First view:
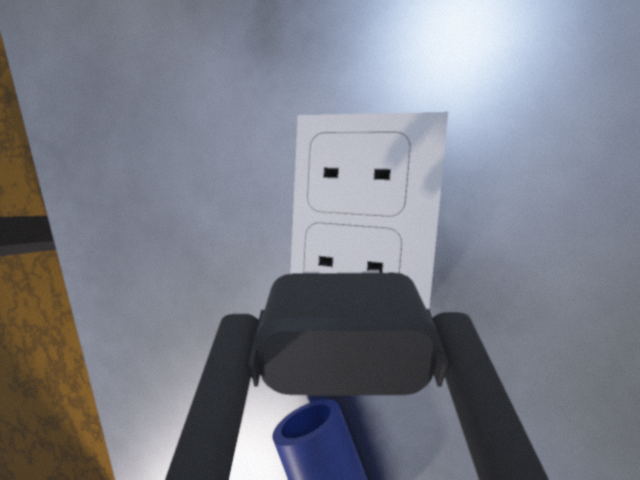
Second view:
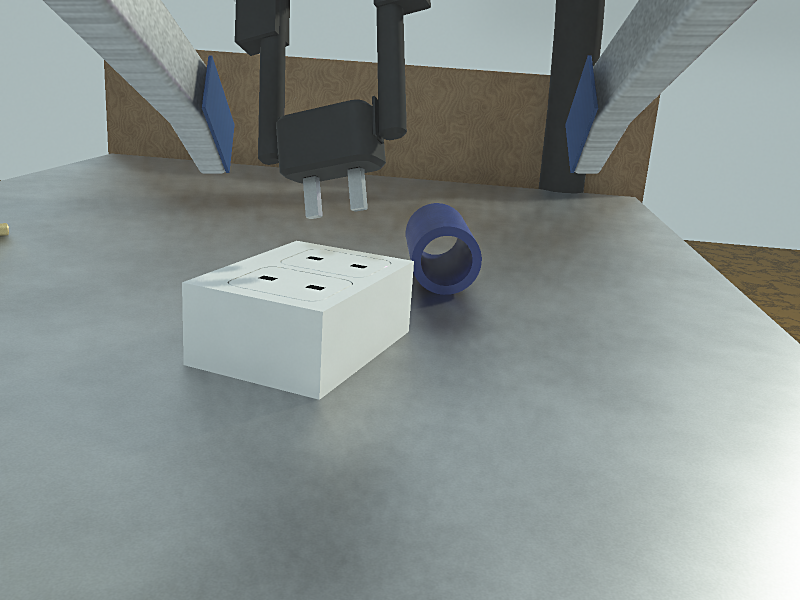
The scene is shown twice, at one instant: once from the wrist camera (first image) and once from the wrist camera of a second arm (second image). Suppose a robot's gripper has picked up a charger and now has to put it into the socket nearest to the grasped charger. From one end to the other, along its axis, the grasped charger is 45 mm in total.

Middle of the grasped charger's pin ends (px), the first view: (340, 275)
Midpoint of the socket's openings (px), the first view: (349, 264)
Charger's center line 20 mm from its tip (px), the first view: (342, 306)
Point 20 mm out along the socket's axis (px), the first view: (338, 272)
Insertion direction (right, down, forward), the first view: [0.30, -0.10, 0.95]
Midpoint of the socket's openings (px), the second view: (336, 262)
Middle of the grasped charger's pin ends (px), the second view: (336, 214)
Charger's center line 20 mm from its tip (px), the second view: (332, 169)
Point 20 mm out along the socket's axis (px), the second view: (338, 218)
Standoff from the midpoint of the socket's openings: 22 mm
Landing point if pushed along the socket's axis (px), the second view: (334, 261)
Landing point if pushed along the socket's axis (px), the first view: (352, 265)

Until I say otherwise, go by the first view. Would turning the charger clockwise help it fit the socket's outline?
Yes.

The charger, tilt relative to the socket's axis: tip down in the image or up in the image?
Up

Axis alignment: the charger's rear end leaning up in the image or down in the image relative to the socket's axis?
Down

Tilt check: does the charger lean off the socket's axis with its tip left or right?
Left

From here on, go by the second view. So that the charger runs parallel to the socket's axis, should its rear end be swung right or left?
Right

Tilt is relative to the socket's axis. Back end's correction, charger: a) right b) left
a

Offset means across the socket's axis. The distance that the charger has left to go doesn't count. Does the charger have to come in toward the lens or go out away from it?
in

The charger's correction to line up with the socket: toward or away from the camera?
Toward
